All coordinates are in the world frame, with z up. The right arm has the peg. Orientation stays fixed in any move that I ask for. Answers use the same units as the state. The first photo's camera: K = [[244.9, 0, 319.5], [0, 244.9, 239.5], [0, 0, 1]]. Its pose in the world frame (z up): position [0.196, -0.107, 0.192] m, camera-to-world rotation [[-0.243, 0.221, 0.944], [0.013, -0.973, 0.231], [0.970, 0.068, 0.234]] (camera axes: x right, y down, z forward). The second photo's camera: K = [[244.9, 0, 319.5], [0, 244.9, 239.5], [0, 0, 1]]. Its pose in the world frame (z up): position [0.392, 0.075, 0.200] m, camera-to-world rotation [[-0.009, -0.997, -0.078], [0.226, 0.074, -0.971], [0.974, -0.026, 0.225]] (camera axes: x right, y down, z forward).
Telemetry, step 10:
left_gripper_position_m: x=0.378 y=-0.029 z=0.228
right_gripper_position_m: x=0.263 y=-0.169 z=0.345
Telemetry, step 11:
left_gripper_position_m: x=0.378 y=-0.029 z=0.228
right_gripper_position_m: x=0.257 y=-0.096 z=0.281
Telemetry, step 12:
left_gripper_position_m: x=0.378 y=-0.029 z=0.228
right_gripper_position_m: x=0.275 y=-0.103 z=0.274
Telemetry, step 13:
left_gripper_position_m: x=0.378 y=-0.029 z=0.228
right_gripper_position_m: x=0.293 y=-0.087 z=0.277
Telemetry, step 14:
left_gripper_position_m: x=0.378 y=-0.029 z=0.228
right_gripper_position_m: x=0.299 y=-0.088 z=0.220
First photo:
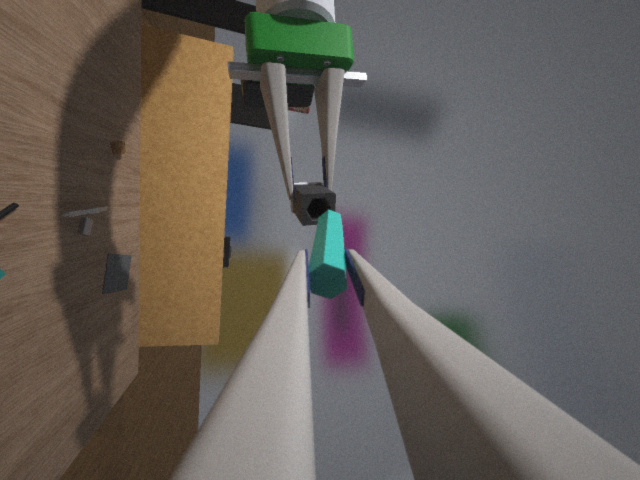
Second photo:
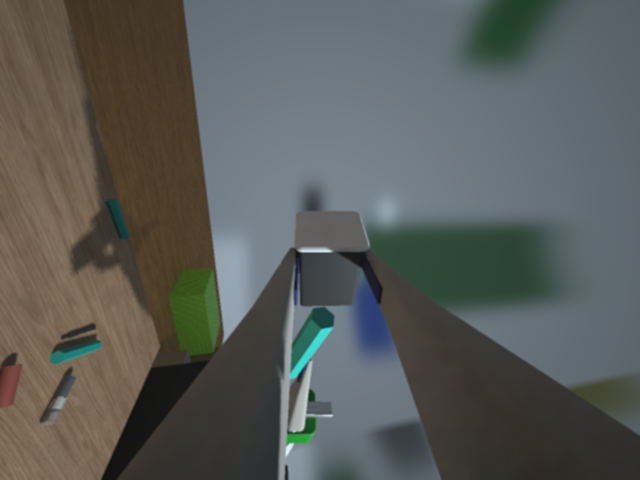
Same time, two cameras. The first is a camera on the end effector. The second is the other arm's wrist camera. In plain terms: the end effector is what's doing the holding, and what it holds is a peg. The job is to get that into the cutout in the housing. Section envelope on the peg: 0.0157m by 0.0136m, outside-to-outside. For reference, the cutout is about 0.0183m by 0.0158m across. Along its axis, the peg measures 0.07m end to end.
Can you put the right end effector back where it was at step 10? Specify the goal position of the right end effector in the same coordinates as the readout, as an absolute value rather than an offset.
x=0.263 y=-0.169 z=0.345

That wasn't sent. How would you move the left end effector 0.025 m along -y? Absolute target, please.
x=0.378 y=-0.054 z=0.228
